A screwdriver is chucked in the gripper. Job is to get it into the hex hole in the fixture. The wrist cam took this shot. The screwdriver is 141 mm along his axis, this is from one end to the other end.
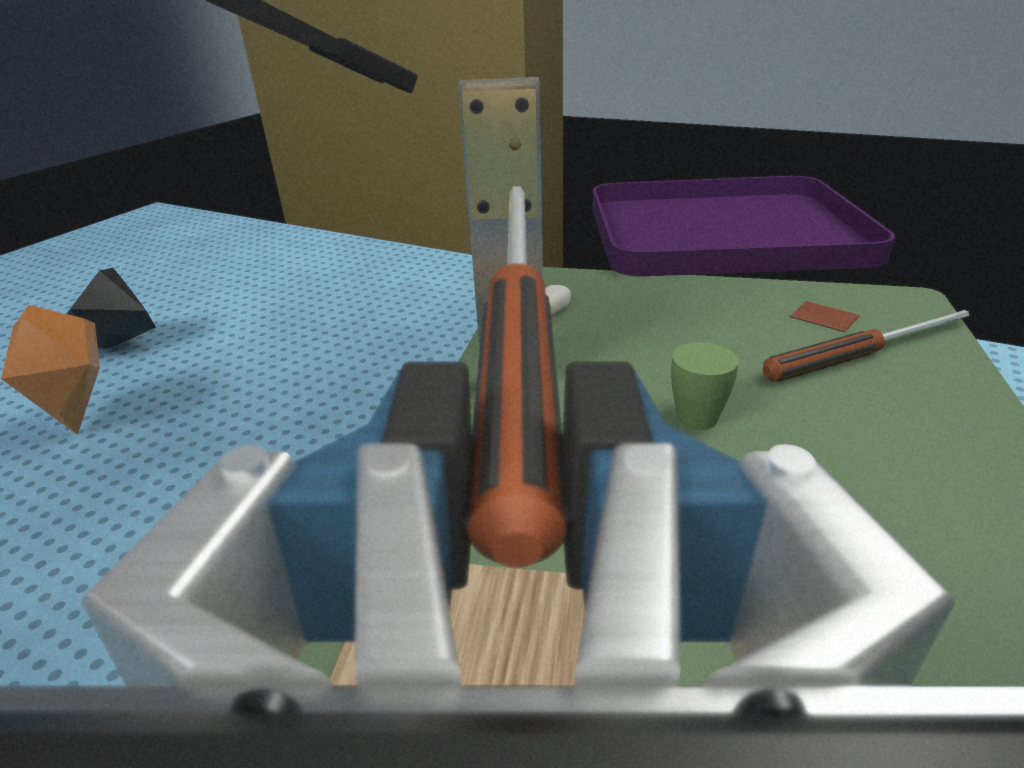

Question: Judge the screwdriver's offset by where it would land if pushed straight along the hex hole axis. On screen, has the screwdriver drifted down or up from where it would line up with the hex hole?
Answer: Up
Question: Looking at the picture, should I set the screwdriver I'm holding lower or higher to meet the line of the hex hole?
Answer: lower
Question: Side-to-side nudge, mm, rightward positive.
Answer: -1 mm
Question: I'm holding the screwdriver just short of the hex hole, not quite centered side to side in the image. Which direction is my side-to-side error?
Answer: Rightward.
